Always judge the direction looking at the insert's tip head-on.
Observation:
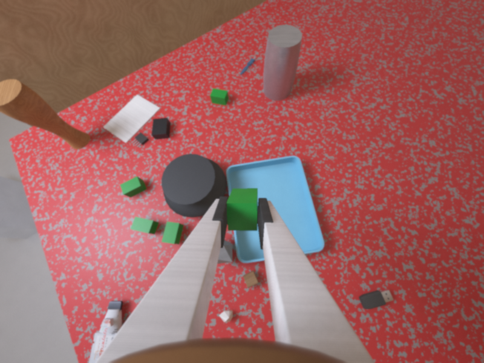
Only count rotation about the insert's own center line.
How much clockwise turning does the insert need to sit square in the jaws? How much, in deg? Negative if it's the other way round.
-4
